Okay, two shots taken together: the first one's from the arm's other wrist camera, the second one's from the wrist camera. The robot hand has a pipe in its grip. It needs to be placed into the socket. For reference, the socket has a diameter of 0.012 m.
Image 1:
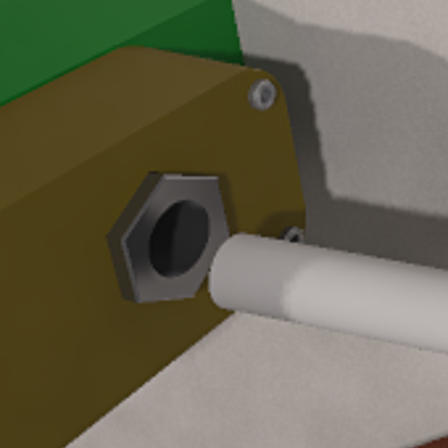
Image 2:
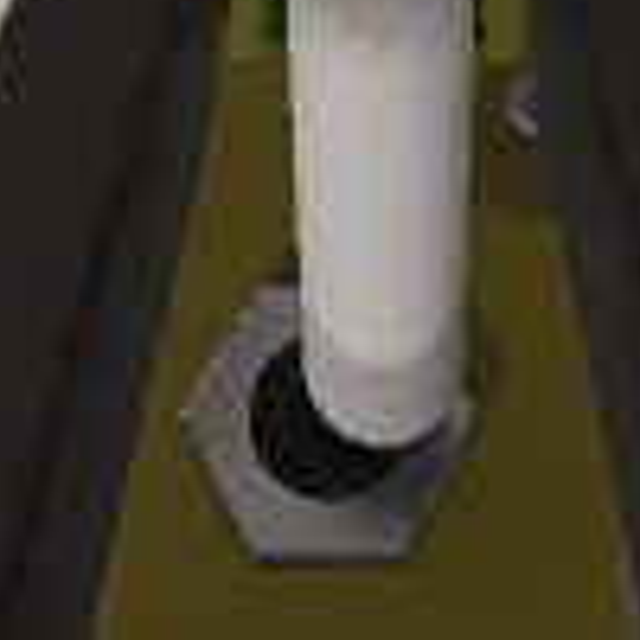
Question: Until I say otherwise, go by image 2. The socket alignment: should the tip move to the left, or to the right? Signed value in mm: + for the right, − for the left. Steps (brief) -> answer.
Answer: Tip at (383, 362), socket at (329, 414)
Gap along the axis ≈ 9.3 mm
Pushed straight in, it lands at (382, 406)
Its miss has a component of 53.7 px to the right
Scale that way ≈ 13.51 px/mm
Offset = 53.7 / 13.51 = 4.0 mm
So: -4.0

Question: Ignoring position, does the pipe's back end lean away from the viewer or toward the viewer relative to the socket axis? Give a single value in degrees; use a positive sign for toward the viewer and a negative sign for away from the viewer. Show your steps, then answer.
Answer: Tip at (383, 362)
30 mm back along its center line: (382, 168)
If it were straight, that would be at (386, 202)
The difference has a component of 34.8 px away from the viewer
At about 15.48 px/mm, that's 34.8 / 15.48 = 2.2 mm
Its back end leans asin(2.2 / 30) = 4° that way, so its tip points toward the viewer
So: -4
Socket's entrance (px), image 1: (180, 238)
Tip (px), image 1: (235, 270)
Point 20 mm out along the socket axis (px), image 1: (283, 265)
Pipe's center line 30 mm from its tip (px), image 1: (407, 304)
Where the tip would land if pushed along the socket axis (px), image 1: (188, 258)

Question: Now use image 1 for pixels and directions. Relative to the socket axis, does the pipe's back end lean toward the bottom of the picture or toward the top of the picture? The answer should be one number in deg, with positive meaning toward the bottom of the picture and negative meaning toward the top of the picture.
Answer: -3

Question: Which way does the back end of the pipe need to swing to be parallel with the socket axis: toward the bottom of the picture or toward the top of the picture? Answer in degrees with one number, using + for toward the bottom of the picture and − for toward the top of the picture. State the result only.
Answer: 3
